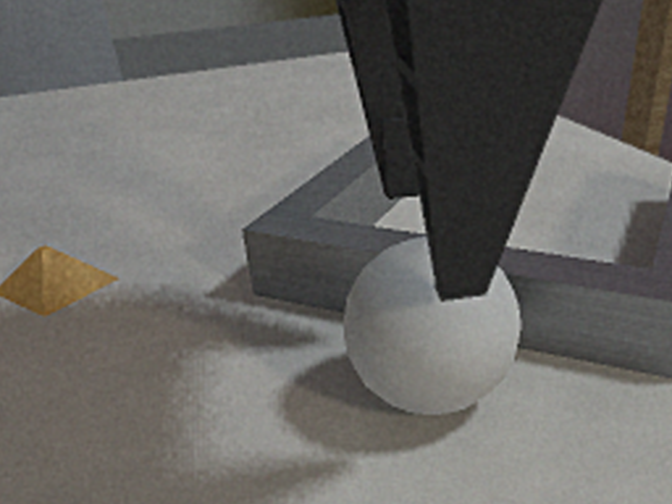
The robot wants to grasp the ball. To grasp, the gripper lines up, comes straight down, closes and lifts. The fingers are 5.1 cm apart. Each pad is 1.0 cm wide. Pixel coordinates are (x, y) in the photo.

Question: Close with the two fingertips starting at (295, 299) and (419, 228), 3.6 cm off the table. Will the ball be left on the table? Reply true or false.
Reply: true
